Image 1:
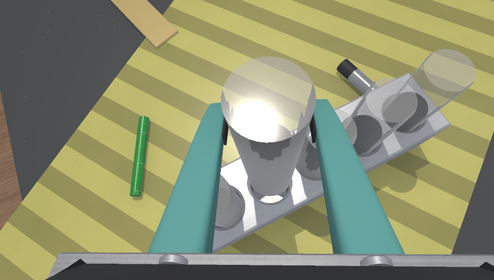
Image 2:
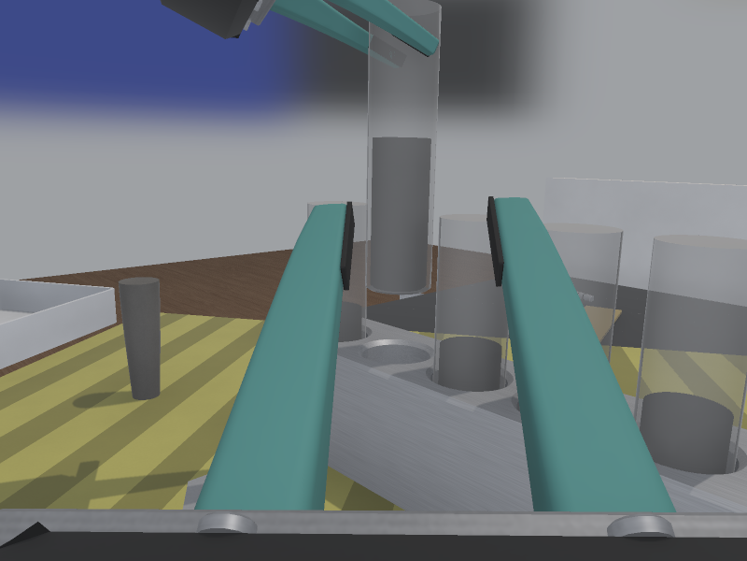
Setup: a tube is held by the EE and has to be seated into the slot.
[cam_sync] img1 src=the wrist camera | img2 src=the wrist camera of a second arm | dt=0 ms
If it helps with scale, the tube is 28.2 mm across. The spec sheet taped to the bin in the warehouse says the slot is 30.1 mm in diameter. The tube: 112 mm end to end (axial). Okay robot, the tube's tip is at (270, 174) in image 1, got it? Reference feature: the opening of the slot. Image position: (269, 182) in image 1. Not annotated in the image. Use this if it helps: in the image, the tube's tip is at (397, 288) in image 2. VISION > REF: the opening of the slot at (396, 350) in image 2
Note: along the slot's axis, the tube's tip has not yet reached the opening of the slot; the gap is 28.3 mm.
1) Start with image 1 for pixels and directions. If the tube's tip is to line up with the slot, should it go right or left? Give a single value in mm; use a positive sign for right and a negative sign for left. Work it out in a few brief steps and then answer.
Leading end at (270, 174), slot at (269, 182)
Gap along the axis ≈ 28.3 mm
Pushed straight in, it lands at (270, 182)
Its miss has a component of 0.6 px right
Scale that way ≈ 1.34 px/mm
Offset = 0.6 / 1.34 = 0.4 mm
Final answer: -0.4

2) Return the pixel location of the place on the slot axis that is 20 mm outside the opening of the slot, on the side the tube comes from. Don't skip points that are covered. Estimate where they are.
(269, 177)

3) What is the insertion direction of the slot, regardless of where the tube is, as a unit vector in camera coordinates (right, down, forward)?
[0.08, 0.32, 0.94]

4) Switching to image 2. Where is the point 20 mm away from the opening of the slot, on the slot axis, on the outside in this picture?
(397, 306)

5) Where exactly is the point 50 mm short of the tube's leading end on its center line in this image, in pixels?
(401, 169)

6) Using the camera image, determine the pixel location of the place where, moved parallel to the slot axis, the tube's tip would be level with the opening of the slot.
(396, 351)
